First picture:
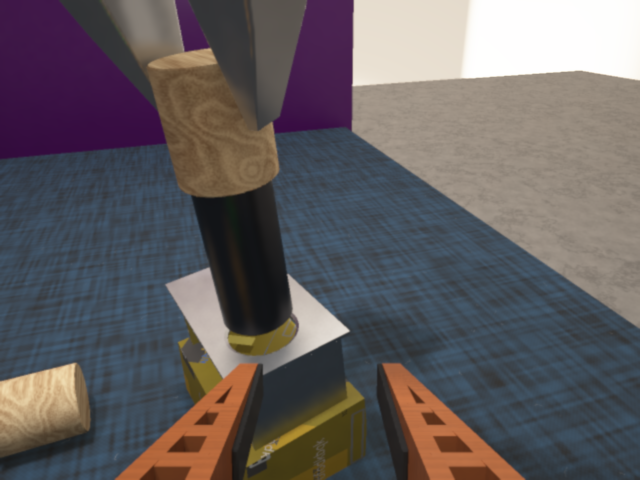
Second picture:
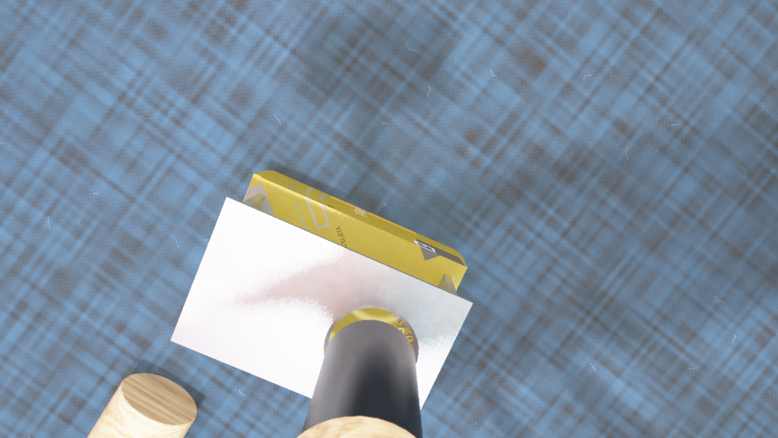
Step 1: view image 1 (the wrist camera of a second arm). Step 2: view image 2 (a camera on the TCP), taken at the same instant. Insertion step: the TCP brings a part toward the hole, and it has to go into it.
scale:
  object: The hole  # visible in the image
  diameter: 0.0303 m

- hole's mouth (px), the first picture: [261, 329]
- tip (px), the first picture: [258, 315]
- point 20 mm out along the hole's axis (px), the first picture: [253, 292]
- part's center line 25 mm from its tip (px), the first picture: [248, 267]
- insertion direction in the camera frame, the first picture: [0.10, 0.86, 0.50]
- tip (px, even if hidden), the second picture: [370, 360]
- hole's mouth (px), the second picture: [371, 350]
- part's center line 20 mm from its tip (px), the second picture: [367, 390]
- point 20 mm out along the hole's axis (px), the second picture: [368, 378]
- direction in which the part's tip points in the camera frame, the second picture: [0.01, -0.17, 0.99]
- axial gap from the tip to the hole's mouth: 8 mm
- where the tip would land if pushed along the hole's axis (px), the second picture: [371, 350]
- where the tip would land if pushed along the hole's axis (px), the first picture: [261, 329]
